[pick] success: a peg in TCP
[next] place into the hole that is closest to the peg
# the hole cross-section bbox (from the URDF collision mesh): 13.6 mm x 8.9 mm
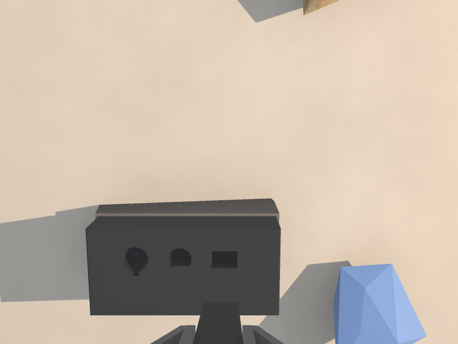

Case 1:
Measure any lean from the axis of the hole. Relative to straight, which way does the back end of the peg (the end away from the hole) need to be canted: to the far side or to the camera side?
Far side
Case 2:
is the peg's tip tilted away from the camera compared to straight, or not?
yes
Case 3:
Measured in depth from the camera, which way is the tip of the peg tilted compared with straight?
Away from the camera
